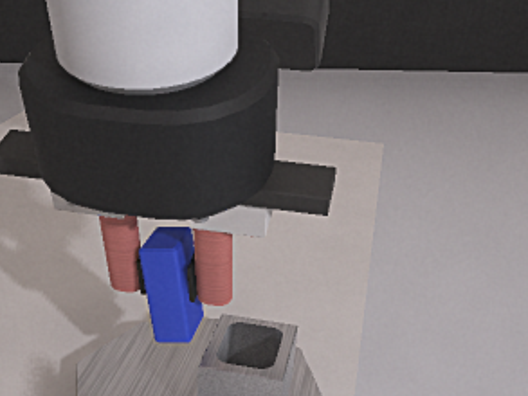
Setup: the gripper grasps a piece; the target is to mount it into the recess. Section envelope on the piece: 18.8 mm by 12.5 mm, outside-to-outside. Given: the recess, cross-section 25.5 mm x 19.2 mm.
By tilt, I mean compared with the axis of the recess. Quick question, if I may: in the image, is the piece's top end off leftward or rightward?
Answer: It is off 9° leftward.

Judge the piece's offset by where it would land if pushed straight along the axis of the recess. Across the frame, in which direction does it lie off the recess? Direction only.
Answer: left

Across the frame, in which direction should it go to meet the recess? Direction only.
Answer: right

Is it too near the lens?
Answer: No

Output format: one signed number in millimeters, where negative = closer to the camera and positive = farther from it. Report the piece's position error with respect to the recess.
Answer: 6
